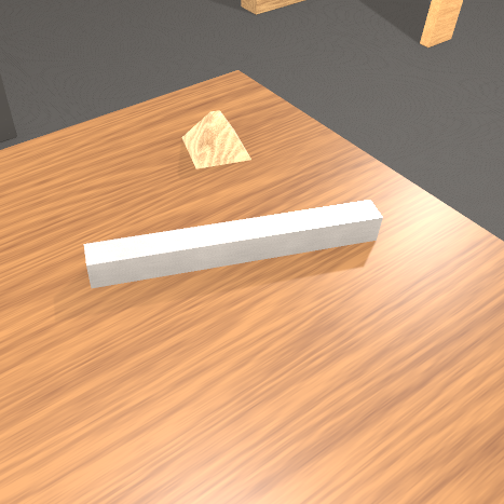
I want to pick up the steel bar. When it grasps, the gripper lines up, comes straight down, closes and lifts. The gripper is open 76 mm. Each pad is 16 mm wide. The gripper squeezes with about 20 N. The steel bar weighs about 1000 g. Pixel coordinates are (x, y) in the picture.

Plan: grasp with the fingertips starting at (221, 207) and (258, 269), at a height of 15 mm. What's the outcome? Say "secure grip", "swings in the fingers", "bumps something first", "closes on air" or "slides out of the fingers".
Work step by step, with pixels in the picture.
Way in: clear.
The fingers overlap it by 10 mm from their tips.
Width at the pads: 24 mm
Once gripped, the pads press on it about 5° from head-on.
Weight: about 1000 g
Center of mass: (237, 242), 3 mm horizontally from the middle of where it's gripped
The pads can hold that.
Answer: secure grip
